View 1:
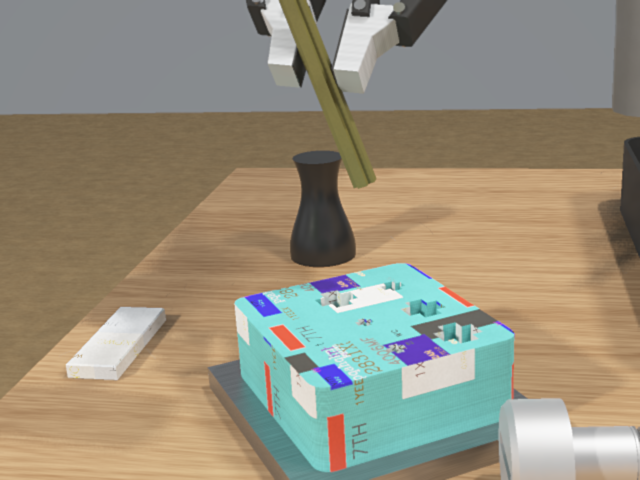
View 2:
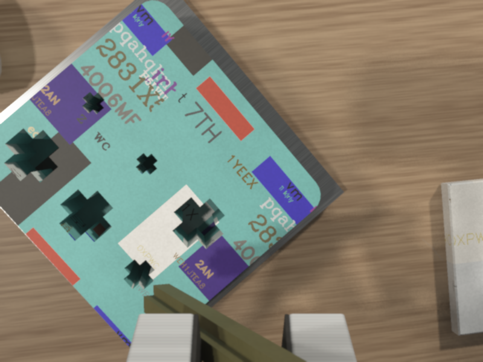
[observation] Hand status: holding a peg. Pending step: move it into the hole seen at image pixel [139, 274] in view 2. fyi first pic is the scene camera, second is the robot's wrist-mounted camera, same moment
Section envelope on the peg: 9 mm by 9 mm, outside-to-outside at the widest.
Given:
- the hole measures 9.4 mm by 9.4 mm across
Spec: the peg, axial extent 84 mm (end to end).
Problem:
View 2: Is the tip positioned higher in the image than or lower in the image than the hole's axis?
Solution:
Higher
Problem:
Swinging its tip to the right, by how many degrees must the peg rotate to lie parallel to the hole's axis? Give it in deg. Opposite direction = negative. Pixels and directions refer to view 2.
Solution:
19
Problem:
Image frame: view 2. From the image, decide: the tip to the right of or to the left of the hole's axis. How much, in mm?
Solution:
Right, 9.2 mm
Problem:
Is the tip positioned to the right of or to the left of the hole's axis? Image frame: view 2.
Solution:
Right
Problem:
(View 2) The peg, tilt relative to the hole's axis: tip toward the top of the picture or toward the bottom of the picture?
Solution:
Down
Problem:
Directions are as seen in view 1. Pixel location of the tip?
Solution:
(365, 183)
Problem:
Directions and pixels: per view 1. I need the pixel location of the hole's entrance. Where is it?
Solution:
(392, 286)
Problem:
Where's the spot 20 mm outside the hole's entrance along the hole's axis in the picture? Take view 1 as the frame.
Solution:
(391, 240)
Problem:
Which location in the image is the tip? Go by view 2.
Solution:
(161, 302)
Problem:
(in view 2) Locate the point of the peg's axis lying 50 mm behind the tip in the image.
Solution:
(241, 357)
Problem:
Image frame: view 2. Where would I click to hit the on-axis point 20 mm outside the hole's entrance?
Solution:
(133, 289)
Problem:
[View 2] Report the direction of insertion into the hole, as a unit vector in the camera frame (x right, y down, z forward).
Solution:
[-0.09, -0.06, 0.99]
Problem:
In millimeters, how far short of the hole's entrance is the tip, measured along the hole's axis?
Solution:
44.4 mm
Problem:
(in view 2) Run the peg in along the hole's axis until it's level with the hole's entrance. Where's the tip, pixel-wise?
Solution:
(167, 266)
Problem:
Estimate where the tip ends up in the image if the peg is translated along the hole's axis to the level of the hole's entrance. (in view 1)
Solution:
(369, 287)
